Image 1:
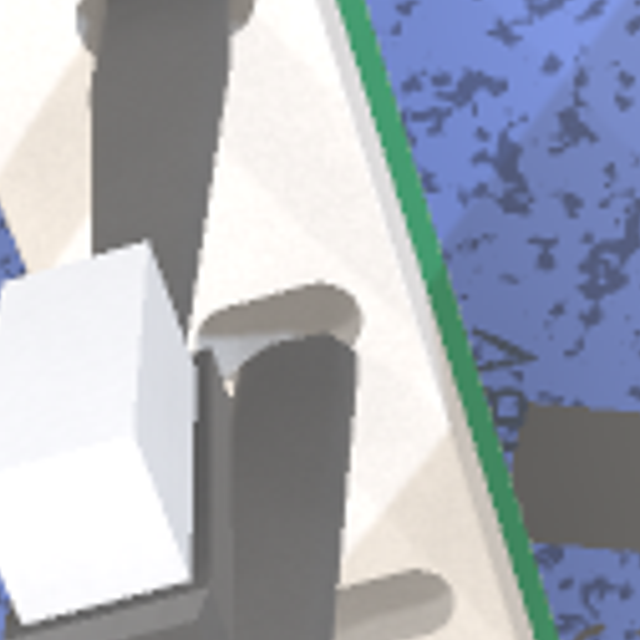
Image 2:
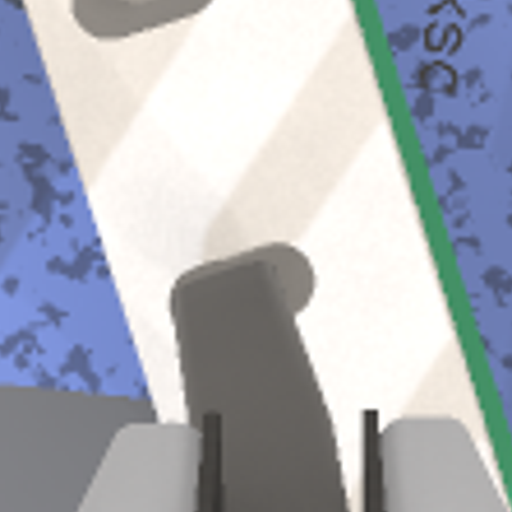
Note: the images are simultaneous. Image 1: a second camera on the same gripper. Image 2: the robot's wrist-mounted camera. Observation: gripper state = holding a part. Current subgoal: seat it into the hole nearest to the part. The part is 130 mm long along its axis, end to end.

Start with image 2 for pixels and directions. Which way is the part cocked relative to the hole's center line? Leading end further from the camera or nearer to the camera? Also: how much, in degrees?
further, 1°
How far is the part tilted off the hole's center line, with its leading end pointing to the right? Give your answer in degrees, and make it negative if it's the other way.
-6
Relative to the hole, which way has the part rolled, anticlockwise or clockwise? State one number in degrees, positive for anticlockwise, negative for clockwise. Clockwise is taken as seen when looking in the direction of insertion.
-1
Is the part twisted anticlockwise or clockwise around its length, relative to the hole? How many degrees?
clockwise, 1°
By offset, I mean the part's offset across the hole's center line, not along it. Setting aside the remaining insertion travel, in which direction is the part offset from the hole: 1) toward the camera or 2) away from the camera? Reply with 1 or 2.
1
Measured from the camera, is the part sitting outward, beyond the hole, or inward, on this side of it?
Inward
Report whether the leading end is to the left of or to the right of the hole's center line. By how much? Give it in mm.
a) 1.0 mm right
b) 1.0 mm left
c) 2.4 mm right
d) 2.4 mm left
d
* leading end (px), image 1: (300, 348)
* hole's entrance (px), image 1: (278, 333)
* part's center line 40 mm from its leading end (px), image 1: (265, 588)
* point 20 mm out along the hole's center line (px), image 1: (284, 440)
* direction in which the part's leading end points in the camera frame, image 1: [0.09, -0.41, 0.91]
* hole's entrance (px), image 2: (241, 292)
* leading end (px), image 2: (222, 281)
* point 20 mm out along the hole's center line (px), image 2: (236, 347)
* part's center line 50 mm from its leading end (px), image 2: (262, 438)
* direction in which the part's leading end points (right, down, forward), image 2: [-0.13, -0.05, 0.99]
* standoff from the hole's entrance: 0.6 mm
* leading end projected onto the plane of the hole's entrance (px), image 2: (222, 279)
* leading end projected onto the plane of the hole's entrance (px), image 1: (300, 345)
